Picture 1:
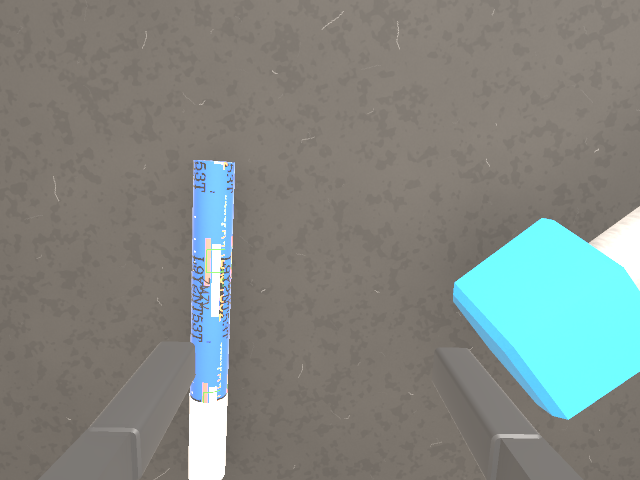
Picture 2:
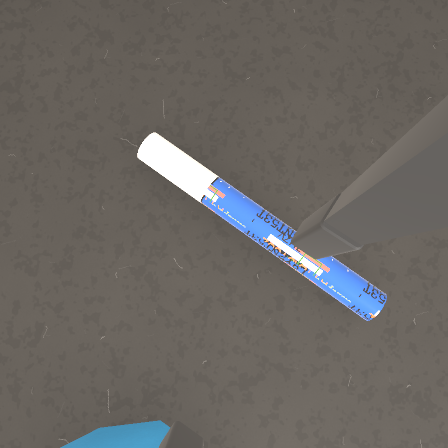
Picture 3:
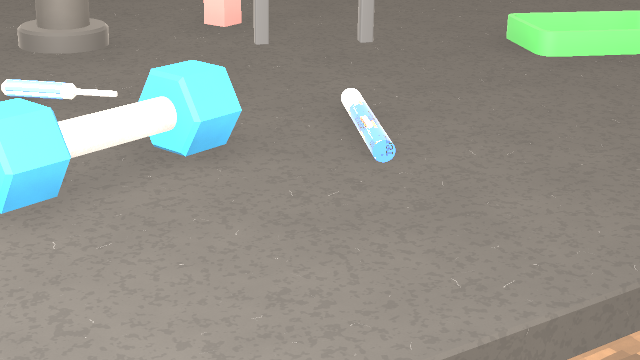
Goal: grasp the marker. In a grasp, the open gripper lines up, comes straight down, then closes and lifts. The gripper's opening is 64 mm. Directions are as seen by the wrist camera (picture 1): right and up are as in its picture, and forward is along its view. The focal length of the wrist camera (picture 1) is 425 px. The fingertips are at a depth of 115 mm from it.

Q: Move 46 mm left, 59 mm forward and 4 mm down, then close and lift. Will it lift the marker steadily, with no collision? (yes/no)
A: no

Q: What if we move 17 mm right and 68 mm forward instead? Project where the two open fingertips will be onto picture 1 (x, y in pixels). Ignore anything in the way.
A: (281, 315) and (429, 318)

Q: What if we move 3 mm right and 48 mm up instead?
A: (205, 182) and (441, 189)
